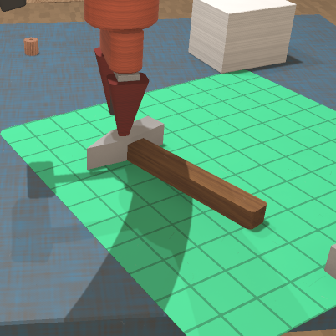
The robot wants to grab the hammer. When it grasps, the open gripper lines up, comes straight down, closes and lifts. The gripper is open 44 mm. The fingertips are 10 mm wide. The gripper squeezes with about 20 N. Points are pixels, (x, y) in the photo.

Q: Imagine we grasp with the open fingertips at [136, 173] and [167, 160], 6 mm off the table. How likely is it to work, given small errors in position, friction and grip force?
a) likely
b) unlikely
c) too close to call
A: c
